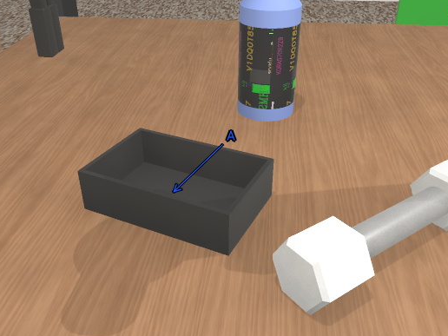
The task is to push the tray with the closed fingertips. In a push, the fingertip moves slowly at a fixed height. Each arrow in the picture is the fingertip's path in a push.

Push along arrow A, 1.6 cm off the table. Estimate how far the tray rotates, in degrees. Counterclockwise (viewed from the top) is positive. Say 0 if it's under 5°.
0
